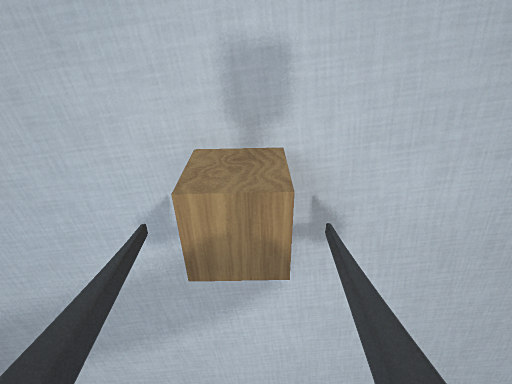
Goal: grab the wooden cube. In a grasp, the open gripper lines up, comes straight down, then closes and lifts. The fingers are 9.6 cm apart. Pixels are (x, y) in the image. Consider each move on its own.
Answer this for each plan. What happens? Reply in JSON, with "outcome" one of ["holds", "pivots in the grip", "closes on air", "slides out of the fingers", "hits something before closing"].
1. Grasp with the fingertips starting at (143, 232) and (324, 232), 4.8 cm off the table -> {"outcome": "holds"}
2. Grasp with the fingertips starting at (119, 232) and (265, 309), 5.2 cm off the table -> {"outcome": "slides out of the fingers"}
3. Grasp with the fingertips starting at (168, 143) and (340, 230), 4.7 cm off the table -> {"outcome": "slides out of the fingers"}
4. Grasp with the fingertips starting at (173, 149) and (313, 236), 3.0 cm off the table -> {"outcome": "slides out of the fingers"}
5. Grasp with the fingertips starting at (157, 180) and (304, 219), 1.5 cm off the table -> {"outcome": "holds"}
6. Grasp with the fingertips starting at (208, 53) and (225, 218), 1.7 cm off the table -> {"outcome": "hits something before closing"}
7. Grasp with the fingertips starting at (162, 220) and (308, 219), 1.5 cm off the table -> {"outcome": "holds"}
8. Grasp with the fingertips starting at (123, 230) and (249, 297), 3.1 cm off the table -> {"outcome": "closes on air"}
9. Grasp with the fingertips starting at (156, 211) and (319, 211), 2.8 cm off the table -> {"outcome": "holds"}
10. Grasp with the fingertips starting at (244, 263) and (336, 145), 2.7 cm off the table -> {"outcome": "slides out of the fingers"}
